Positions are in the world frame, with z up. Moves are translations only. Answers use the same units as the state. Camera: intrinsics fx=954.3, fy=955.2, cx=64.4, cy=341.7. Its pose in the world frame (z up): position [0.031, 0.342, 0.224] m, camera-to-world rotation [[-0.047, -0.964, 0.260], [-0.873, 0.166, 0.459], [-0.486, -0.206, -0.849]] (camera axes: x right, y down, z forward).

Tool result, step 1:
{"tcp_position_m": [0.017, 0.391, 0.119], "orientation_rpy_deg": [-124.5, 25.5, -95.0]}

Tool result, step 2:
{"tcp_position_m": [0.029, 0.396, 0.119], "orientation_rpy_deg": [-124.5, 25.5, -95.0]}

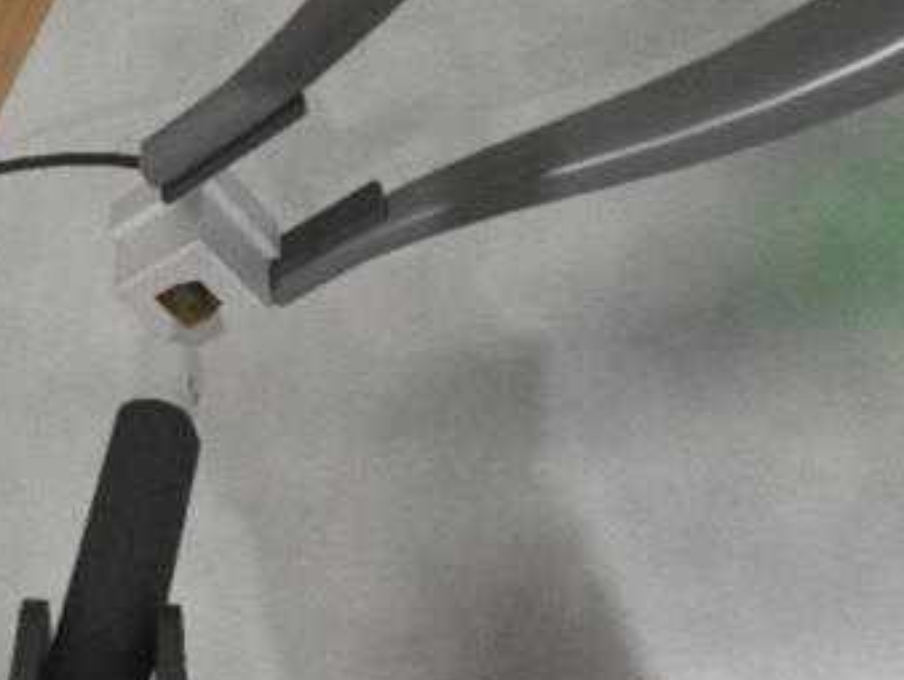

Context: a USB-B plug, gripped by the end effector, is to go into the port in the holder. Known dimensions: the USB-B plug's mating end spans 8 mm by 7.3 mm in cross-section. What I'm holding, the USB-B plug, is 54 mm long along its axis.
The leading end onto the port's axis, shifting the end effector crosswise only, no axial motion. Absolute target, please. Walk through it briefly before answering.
Now at [0.029, 0.396, 0.119]
Move by [-0.002, 0.000, -0.003]
x: 0.029 - 0.002 = 0.027
y: 0.396 + 0.000 = 0.396
z: 0.119 - 0.003 = 0.116
Final answer: [0.027, 0.396, 0.116]

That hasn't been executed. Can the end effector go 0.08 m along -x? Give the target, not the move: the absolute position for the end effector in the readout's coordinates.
[-0.051, 0.396, 0.119]

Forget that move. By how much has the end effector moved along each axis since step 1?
[0.012, 0.005, 0.000]
